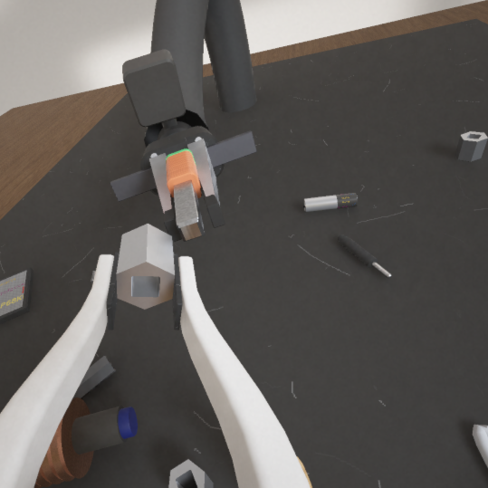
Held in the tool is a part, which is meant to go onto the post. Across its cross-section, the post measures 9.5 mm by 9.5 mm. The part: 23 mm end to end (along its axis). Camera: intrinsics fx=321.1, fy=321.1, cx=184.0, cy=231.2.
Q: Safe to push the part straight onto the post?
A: No. Roll the part 24.4° counterclockwise, as seen from its rear end. Shift the part 18.1 mm right and 6.2 mm to the near side. Then slide it straight on.
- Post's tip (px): (191, 231)
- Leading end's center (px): (146, 246)
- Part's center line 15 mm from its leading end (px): (146, 270)
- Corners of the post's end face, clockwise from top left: (178, 227), (197, 220), (203, 236), (185, 242)
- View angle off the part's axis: 36.8°
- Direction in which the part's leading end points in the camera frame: [-0.08, -0.56, 0.82]
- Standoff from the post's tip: 0.3 mm
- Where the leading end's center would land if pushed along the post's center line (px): (146, 246)
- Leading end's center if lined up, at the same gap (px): (191, 232)
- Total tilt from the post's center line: 0.6°
